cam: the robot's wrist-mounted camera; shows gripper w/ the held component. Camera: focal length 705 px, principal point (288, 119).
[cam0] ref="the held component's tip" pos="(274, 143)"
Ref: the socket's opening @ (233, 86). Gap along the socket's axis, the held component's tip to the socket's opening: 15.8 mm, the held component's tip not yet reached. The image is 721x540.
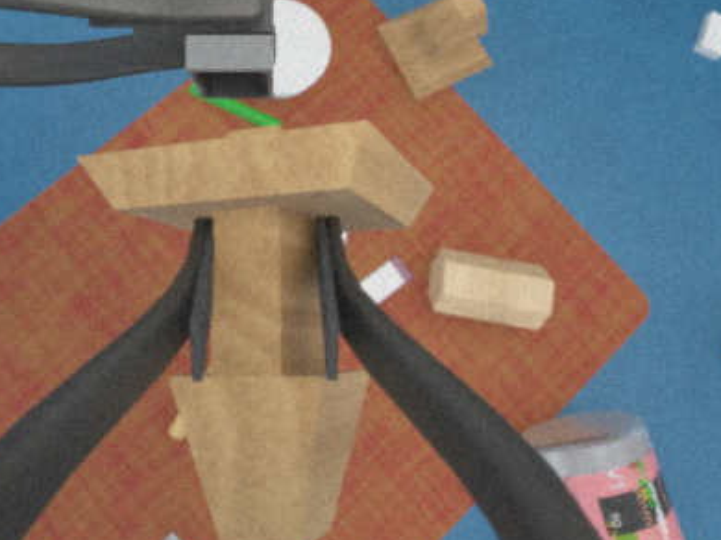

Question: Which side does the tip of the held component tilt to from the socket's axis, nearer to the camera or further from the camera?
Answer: Further
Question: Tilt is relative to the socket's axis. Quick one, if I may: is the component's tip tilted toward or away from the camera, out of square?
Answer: Away
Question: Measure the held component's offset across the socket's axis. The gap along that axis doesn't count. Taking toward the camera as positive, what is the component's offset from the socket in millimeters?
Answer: 16.9 mm
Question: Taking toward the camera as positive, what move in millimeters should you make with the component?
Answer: -16.9 mm
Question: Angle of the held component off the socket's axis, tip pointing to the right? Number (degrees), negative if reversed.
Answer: 0
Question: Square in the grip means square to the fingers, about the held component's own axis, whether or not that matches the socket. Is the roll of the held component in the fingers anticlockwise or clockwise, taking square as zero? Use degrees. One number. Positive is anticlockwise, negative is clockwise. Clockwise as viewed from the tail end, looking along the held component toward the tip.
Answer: 22
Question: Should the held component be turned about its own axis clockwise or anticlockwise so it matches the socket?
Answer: Clockwise
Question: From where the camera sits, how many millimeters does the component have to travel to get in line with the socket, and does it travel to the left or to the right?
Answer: 9.1 mm, to the left
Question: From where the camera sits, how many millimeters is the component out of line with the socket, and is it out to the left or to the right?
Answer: 9.1 mm, to the right
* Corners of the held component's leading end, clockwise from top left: (227, 131), (276, 125), (316, 153), (272, 158)
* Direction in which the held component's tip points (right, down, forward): [-0.01, -0.95, 0.30]
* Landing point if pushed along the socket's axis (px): (274, 69)
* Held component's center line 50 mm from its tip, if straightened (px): (273, 392)
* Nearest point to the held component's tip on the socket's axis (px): (233, 152)
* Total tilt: 8 degrees
